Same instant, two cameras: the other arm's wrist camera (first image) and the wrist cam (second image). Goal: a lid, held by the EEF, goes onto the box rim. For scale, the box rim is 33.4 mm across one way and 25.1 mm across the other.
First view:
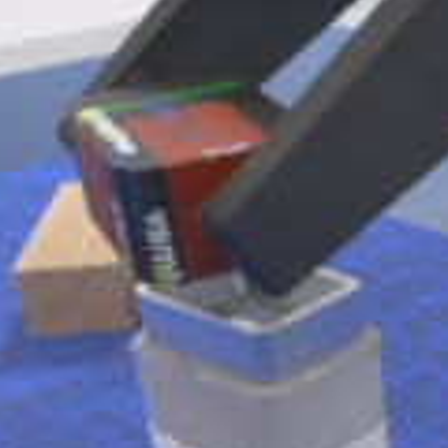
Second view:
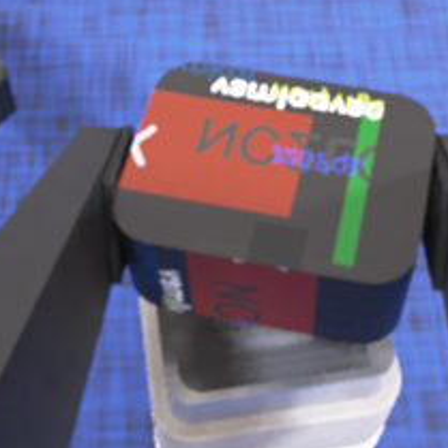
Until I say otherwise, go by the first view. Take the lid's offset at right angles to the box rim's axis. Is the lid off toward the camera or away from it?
toward
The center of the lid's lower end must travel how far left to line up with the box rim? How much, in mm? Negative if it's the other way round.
-5.7
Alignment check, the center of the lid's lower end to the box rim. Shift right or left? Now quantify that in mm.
5.7 mm right
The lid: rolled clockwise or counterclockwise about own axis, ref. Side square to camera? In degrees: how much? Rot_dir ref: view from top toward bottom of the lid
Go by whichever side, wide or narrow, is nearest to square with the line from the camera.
15° counterclockwise
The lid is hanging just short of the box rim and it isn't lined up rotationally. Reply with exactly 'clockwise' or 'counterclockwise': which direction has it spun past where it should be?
clockwise
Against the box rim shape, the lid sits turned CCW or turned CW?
CW
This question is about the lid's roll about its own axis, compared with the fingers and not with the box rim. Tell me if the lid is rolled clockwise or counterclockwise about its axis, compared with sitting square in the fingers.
Clockwise
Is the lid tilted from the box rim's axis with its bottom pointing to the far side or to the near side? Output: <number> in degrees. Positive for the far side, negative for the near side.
3
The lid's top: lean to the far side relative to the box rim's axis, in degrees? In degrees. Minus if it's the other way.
-3
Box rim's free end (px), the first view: (246, 286)
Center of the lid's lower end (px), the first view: (200, 226)
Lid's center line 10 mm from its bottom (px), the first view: (189, 163)
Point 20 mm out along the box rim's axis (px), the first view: (227, 165)
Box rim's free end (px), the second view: (271, 310)
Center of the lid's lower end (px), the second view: (278, 234)
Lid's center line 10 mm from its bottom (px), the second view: (279, 195)
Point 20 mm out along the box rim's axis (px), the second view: (279, 245)
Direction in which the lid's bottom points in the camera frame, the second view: [-0.02, 0.54, 0.84]
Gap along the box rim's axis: 11.8 mm
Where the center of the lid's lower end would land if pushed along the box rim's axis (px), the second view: (273, 272)
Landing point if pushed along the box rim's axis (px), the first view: (212, 296)
